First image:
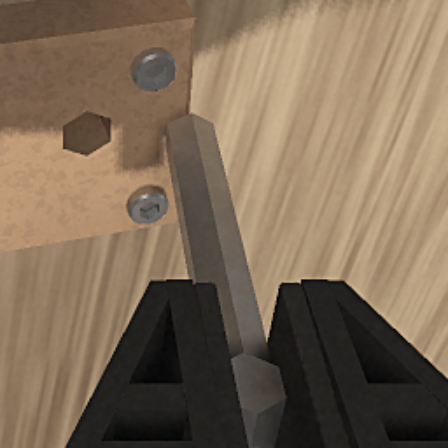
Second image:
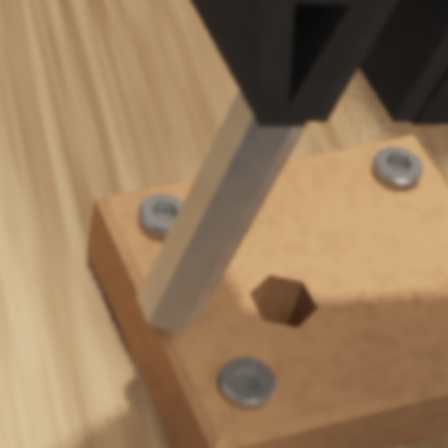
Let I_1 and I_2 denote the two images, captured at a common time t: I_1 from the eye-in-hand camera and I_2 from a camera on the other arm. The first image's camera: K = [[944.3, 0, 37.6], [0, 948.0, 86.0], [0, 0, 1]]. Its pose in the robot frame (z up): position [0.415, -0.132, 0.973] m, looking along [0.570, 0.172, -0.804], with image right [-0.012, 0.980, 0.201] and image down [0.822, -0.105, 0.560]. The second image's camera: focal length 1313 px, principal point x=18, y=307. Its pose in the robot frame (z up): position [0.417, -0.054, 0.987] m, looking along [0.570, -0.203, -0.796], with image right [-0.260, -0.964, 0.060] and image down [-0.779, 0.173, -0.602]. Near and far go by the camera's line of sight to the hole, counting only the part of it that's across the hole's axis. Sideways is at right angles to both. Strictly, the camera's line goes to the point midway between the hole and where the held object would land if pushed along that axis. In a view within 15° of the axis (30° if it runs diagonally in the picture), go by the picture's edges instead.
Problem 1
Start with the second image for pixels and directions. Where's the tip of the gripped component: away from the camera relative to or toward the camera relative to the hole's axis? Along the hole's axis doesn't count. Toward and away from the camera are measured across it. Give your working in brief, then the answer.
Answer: The second image: tip at x=166, y=311, hole at x=283, y=300
The first image: tip at x=188, y=131, hole at x=87, y=133
Let g be the gap along the axis, d the offset away from the second image's camera, and s the offset to the right in the second image
s ≈ -10.6 mm
In the second image it looks -4.7 mm out along the axis: 0.64 g + 0.76 d + 0.05 s = -4.7
In the first image it looks 11.8 mm across the axis (right is positive): -0.8 d - 0.59 s = 11.8
Solving: g = 1.7 mm, d = -6.9 mm
Answer: toward
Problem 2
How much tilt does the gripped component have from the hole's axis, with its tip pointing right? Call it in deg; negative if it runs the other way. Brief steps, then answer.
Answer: Tip at x=166, y=311
20 mm back along its center line: x=243, y=164
If it were straight, that would be at x=201, y=170
The difference has a component of 37.2 px right
At about 11.7 px/mm, that's 37.2 / 11.7 = 3.2 mm
Its back end leans asin(3.2 / 20) = 9° that way, so its tip points left
Answer: -9
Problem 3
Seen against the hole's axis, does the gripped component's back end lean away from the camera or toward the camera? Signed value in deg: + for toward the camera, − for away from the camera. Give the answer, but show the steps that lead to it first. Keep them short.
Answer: If it were straight, the gripped component would be seen about 38° from end-on
It's seen about 46° from end-on
Its back end leans 46 - 38 = 8° away from the camera, so its tip points toward the camera
Answer: -8
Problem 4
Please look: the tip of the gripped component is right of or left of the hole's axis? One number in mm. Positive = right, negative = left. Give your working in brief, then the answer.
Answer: Tip at x=166, y=311, hole at x=283, y=300
Gap along the axis ≈ 1.6 mm
Pushed straight in, it lands at x=164, y=320
Its miss has a component of 108.1 px left
Scale that way ≈ 10.16 px/mm
Offset = 108.1 / 10.16 = 10.6 mm
Answer: -10.6
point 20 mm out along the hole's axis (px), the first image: x=132, y=247
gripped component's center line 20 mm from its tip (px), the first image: x=212, y=247
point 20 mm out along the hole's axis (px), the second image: x=333, y=163
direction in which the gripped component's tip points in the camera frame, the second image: [-0.25, 0.64, 0.73]
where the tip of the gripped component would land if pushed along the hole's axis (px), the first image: x=184, y=124
